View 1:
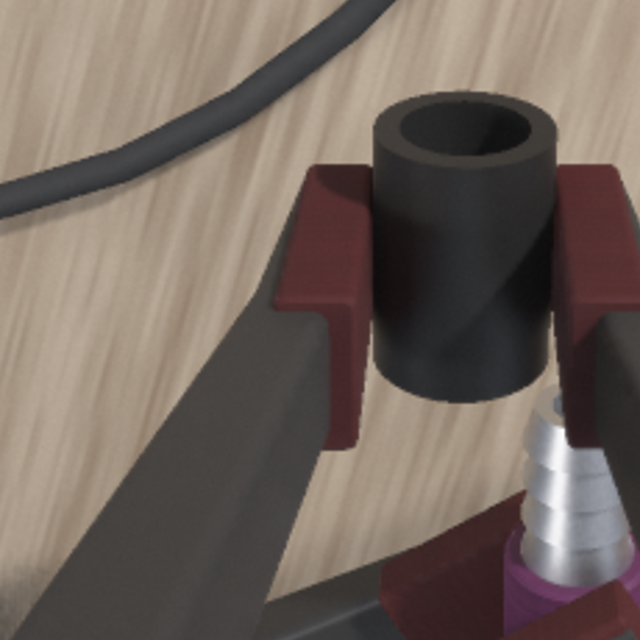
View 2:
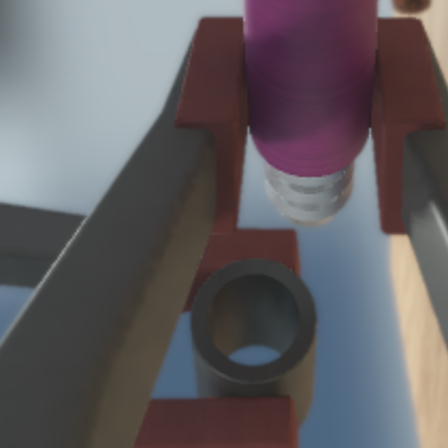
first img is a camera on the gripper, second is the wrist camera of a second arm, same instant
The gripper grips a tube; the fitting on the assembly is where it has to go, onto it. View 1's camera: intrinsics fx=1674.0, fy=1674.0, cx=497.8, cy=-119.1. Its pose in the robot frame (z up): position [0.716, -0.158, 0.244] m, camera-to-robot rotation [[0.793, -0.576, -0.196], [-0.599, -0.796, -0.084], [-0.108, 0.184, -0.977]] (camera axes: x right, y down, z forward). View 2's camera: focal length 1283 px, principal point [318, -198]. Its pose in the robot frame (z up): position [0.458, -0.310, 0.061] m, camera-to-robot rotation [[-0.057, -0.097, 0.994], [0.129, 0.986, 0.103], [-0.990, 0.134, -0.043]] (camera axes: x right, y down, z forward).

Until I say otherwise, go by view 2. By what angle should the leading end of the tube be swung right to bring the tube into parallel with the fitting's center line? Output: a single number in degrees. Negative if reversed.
-1

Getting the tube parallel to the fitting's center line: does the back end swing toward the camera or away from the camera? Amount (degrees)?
Toward, 1°

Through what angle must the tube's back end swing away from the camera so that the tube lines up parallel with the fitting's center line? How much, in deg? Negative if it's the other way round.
-1

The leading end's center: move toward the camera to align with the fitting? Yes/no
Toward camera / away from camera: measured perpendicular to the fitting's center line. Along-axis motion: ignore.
No
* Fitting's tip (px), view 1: [580, 404]
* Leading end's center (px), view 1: [460, 354]
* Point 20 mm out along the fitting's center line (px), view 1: [584, 250]
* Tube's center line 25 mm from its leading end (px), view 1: [465, 147]
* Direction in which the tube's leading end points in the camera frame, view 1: [-0.02, 0.96, 0.28]
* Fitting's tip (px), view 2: [309, 195]
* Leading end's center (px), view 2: [253, 318]
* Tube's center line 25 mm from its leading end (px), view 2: [255, 383]
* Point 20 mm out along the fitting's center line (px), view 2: [308, 257]
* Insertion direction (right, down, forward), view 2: [0.01, -0.73, -0.69]
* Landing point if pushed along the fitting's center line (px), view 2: [251, 282]
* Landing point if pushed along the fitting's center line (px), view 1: [460, 446]

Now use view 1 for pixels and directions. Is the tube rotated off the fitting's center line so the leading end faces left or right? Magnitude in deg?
Left, 1°
